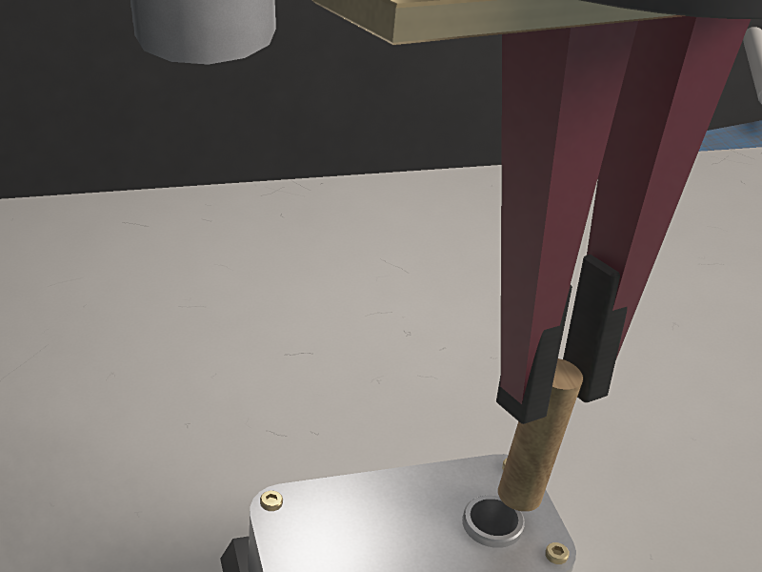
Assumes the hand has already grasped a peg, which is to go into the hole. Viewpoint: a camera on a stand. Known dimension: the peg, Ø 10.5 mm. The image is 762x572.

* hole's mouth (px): (494,517)
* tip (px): (519,494)
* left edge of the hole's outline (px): (470,510)
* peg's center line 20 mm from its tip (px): (539,432)
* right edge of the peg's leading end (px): (541,501)
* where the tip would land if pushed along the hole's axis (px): (517,503)
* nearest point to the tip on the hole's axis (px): (496,508)
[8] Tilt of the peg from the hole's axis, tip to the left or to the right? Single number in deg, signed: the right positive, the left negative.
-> -3.1
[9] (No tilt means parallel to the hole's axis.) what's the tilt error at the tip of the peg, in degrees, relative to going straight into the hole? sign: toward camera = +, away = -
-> +2.0°
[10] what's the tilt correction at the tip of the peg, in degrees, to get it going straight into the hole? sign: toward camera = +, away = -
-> -2.0°
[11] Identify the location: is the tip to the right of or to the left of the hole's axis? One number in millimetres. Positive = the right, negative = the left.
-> 5
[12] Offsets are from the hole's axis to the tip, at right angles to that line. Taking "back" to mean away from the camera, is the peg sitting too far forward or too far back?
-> too far back
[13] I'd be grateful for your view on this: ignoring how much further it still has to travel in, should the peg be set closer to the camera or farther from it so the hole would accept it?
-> closer
